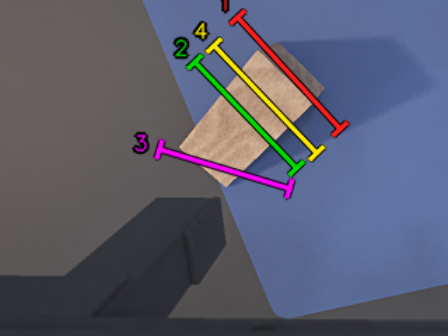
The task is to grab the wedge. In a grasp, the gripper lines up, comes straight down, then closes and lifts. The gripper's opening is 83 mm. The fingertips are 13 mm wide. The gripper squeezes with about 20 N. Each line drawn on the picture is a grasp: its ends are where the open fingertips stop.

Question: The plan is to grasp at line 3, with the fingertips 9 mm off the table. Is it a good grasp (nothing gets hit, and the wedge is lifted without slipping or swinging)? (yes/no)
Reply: no
